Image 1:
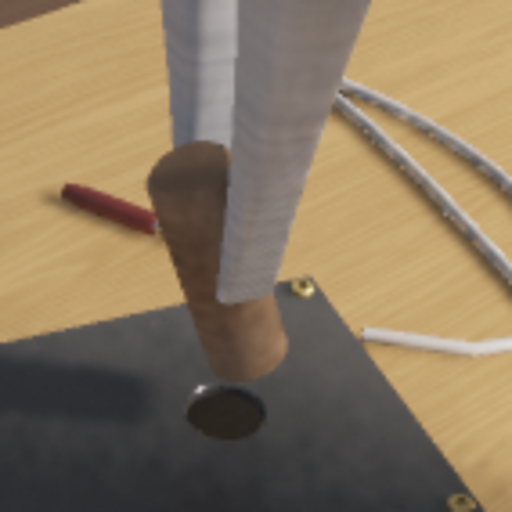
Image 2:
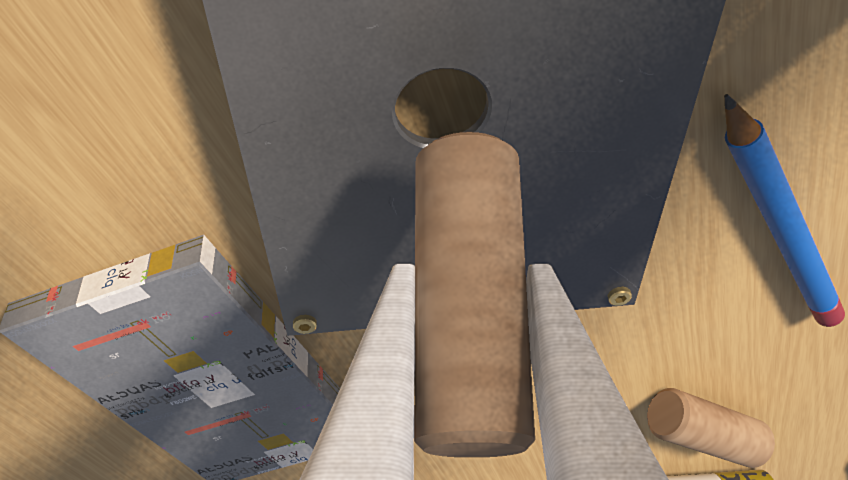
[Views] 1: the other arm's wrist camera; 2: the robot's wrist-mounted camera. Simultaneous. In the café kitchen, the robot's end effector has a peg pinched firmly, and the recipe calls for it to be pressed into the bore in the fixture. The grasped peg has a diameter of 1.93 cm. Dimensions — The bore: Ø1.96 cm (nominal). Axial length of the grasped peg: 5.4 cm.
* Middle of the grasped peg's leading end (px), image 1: (249, 357)
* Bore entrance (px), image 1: (225, 410)
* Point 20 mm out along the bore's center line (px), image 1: (233, 348)
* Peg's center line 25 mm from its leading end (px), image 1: (223, 276)
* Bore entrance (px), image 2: (442, 110)
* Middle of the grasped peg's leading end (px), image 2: (466, 155)
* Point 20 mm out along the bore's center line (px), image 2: (454, 174)
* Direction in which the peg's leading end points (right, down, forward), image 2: [0.00, -0.91, 0.41]
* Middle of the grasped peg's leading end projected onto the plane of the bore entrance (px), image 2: (454, 97)
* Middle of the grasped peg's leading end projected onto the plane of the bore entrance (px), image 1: (240, 414)
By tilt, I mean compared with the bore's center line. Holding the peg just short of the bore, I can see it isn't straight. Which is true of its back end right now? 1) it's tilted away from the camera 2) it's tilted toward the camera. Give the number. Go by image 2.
1
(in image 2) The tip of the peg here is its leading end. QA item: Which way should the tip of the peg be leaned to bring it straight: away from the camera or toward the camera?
The tip should be leaned 18° away from the camera.
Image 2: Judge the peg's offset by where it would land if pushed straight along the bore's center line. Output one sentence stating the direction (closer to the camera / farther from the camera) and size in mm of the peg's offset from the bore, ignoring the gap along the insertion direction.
The peg is 2.6 mm closer to the camera.
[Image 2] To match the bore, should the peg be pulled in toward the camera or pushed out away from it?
Pushed out
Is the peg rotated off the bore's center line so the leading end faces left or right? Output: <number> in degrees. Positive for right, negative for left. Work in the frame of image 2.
9
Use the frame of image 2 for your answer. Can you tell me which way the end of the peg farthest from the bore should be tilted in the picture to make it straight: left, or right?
Right
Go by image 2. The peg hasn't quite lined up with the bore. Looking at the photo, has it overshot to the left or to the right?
It has overshot to the right.
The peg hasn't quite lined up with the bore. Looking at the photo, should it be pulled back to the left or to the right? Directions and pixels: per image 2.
It should be pulled back to the left.
